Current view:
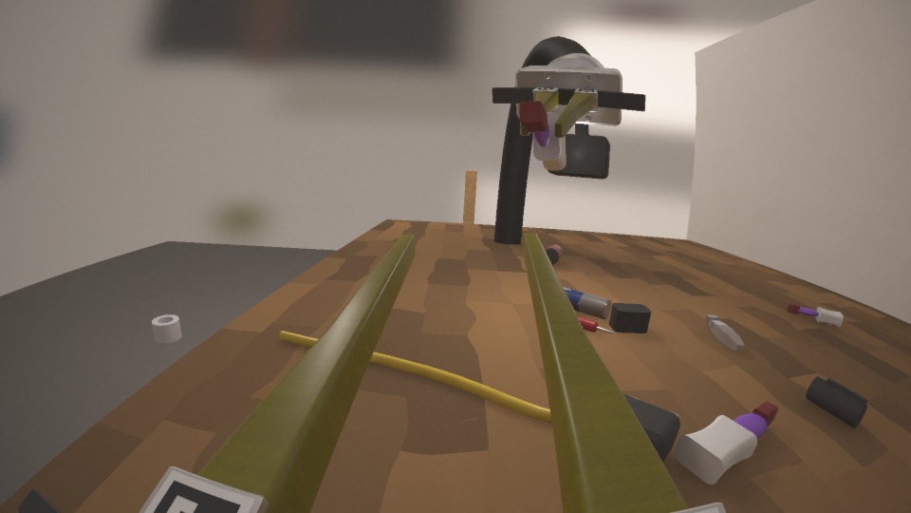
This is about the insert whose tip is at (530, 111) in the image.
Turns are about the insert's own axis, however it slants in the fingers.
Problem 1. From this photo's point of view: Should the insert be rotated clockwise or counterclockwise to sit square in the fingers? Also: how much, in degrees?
clockwise, 6°

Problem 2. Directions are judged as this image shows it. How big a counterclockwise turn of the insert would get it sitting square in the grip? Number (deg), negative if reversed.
-6

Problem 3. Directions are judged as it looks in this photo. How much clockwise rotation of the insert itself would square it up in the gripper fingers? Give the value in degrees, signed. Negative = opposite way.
6
